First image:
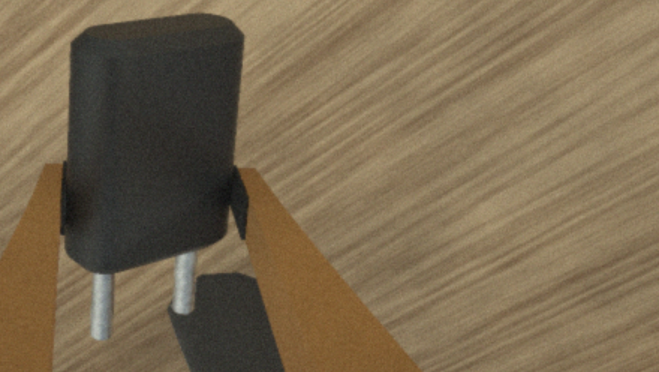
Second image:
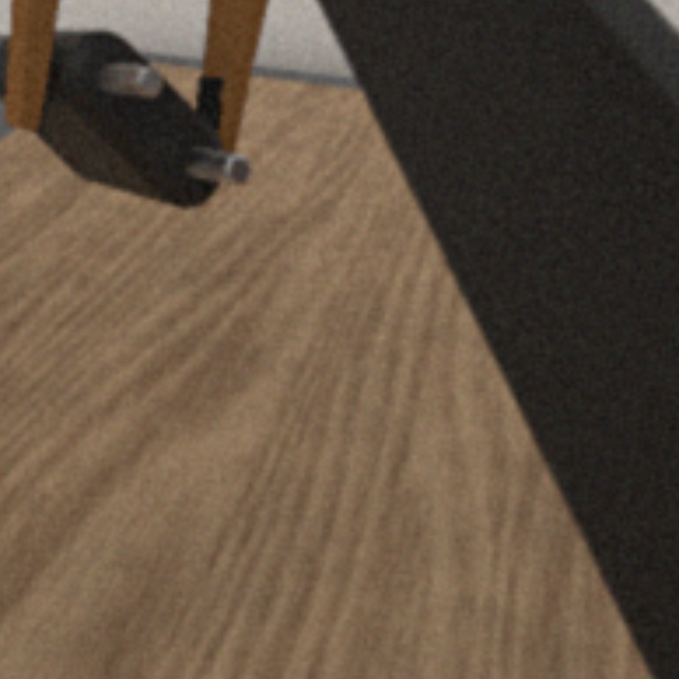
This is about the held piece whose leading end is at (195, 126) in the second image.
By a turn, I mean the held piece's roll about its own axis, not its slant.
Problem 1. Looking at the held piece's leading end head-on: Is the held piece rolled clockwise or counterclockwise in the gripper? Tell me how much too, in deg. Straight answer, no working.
clockwise, 31°
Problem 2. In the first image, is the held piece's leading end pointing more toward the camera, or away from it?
away
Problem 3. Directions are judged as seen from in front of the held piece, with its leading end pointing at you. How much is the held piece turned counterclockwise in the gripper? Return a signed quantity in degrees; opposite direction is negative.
-31
